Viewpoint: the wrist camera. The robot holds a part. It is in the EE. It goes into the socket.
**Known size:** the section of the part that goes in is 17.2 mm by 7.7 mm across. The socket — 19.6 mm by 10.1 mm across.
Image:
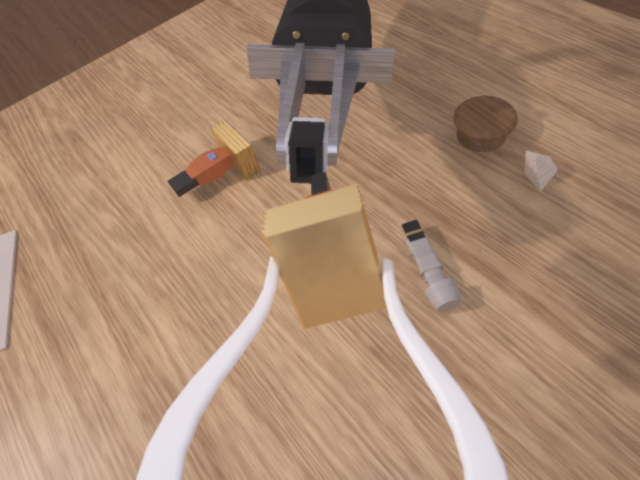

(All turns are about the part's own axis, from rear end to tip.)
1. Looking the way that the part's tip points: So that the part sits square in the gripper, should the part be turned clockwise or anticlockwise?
clockwise

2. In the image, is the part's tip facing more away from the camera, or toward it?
away

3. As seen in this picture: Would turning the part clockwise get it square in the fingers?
yes

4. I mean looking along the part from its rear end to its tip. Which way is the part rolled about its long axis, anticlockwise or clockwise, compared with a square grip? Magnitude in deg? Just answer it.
18° anticlockwise

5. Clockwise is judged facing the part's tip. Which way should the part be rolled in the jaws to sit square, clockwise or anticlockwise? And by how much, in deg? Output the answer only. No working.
18° anticlockwise
